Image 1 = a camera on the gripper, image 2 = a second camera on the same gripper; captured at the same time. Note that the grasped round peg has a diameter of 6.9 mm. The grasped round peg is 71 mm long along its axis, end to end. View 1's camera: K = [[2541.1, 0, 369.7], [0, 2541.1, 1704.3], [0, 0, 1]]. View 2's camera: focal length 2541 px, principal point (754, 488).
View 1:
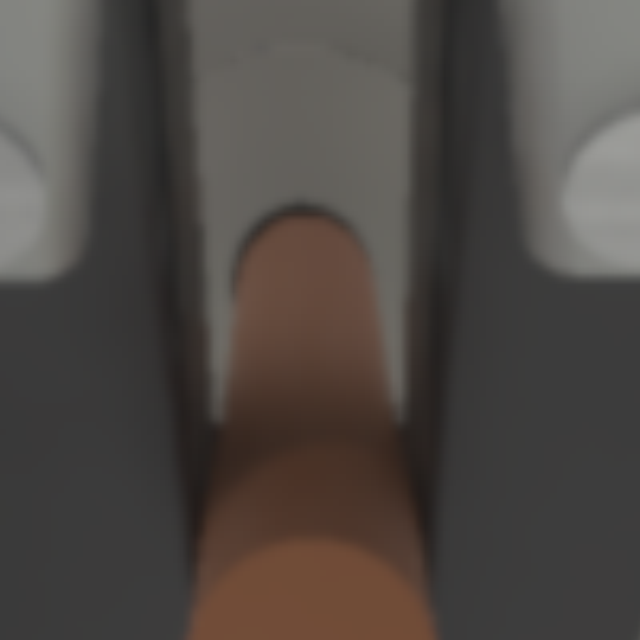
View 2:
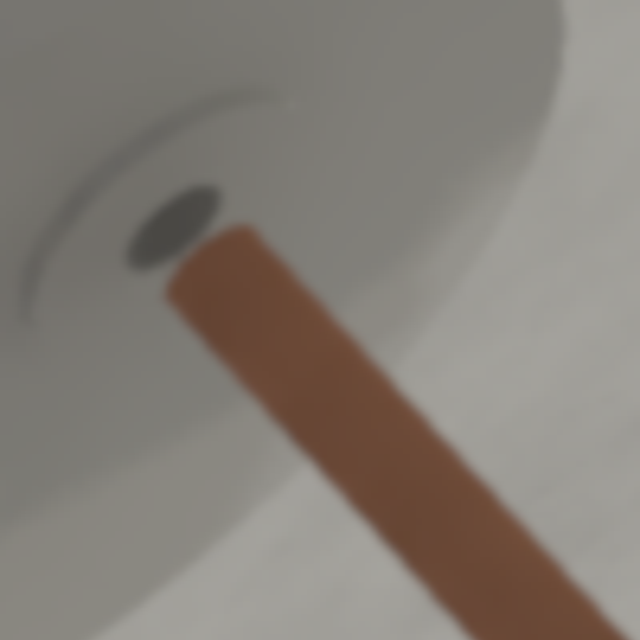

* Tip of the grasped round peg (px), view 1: (306, 295)
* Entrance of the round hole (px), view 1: (302, 285)
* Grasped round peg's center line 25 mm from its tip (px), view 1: (307, 381)
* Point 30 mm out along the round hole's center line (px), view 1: (303, 388)
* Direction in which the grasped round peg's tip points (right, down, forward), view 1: [-0.02, -0.59, 0.81]
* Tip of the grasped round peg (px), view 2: (210, 265)
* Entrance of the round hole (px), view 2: (174, 228)
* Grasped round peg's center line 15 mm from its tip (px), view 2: (372, 444)
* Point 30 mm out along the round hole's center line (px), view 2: (500, 589)
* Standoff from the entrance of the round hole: 3.4 mm
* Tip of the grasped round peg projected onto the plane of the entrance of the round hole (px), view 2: (175, 226)
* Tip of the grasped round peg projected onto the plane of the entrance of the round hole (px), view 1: (306, 285)
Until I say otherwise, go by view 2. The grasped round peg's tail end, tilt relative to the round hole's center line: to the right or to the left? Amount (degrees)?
0°
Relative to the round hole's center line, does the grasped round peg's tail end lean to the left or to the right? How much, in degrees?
0°
